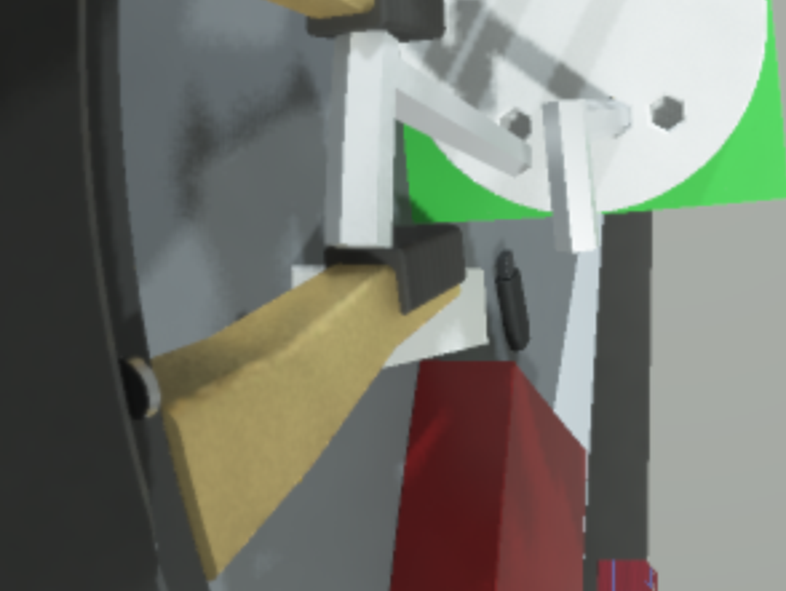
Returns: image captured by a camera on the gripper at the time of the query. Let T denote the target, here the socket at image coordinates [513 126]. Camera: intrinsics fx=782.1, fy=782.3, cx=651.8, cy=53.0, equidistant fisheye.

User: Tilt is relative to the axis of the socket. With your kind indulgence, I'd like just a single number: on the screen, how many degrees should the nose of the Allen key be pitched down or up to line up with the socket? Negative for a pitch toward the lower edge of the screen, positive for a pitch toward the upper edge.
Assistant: +14.1°
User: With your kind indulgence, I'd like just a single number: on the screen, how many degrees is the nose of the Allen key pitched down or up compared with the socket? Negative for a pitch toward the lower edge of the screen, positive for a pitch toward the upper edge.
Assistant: -14.1°
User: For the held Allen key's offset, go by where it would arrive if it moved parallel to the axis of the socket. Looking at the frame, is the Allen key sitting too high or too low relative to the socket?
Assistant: Too low
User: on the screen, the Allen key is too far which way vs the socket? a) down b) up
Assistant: a
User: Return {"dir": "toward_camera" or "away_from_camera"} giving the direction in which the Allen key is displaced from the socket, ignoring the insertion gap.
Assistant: {"dir": "toward_camera"}
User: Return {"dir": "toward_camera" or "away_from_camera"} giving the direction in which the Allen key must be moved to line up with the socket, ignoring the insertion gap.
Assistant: {"dir": "away_from_camera"}
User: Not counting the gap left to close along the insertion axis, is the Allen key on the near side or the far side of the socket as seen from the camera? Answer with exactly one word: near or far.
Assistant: near
